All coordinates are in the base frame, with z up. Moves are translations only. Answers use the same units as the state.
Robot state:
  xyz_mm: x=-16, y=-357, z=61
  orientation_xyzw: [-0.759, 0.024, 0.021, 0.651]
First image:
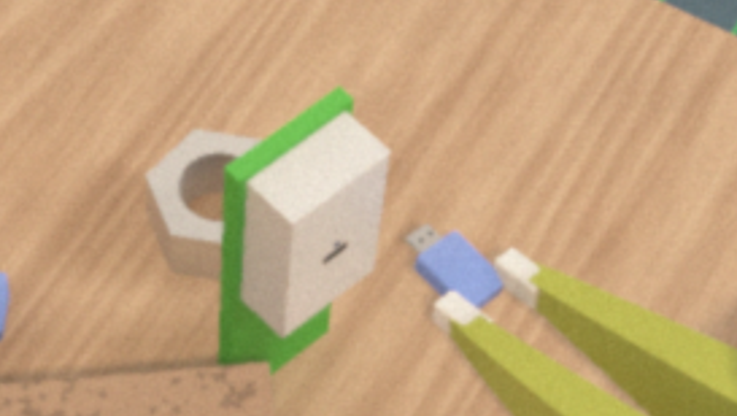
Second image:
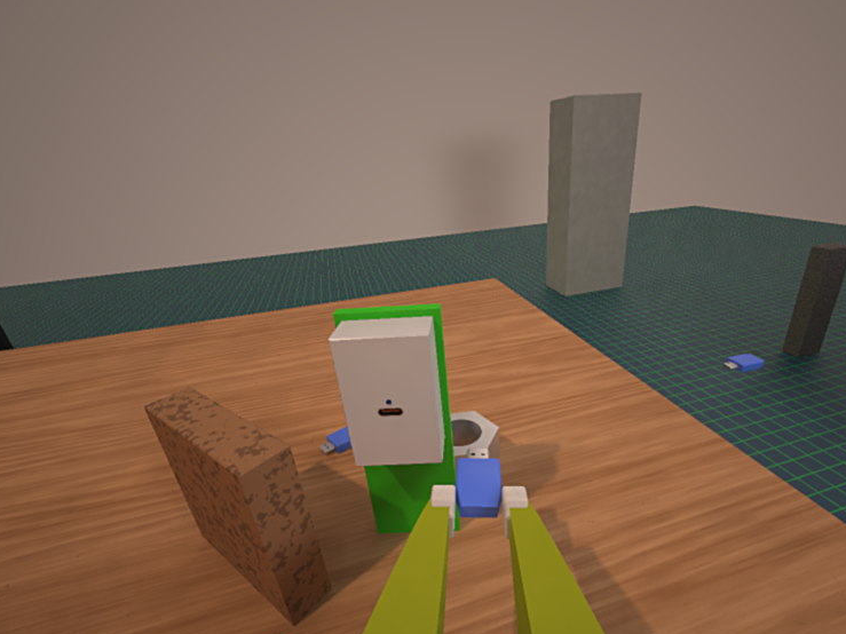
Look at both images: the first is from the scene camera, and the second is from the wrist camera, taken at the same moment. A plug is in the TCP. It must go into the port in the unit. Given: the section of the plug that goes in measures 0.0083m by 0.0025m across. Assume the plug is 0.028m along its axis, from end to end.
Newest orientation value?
[-0.759, 0.024, 0.021, 0.651]

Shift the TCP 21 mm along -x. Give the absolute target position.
x=-37, y=-357, z=61
